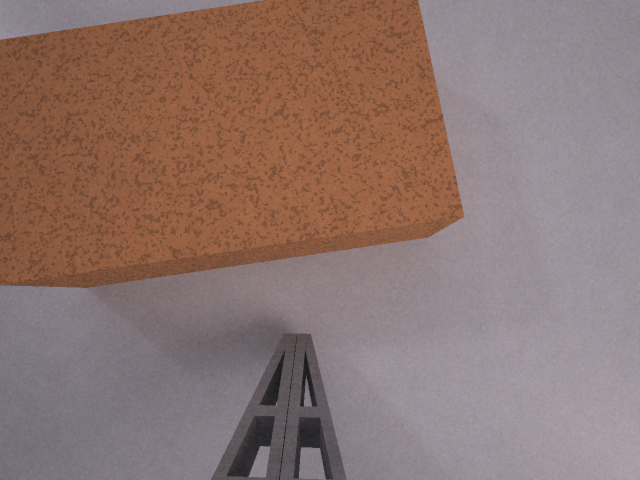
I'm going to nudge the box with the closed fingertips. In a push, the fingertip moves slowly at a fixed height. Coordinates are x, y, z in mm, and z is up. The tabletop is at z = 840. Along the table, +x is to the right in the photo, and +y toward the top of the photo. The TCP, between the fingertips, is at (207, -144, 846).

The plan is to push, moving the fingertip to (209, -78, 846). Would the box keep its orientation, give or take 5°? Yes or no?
No

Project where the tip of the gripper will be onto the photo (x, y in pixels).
(304, 156)

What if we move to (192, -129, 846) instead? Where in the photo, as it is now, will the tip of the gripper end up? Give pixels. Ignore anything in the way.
(254, 300)
